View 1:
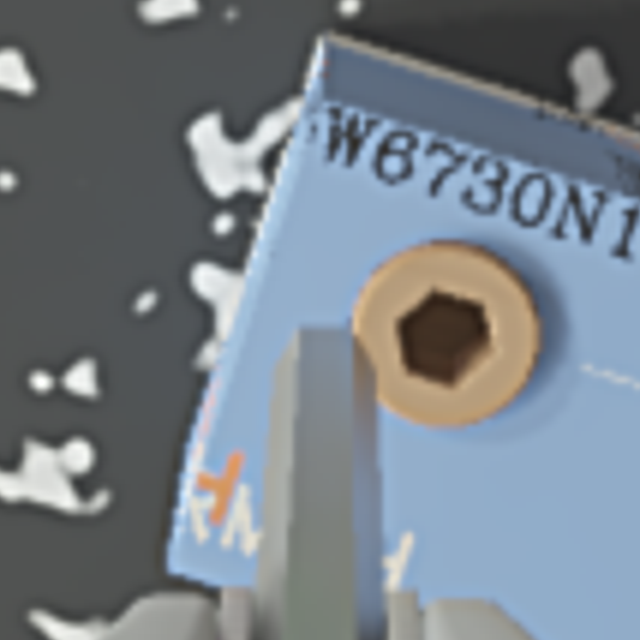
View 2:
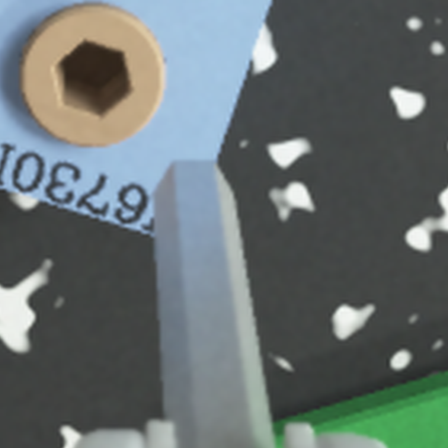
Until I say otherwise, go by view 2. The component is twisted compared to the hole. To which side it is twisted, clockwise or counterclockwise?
Counterclockwise
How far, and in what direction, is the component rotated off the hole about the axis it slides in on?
17 degrees counterclockwise
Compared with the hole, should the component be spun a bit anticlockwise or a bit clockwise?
clockwise
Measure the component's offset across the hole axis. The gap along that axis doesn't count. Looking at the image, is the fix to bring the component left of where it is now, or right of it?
The fix is to bring it left.
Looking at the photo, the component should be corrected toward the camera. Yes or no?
Yes
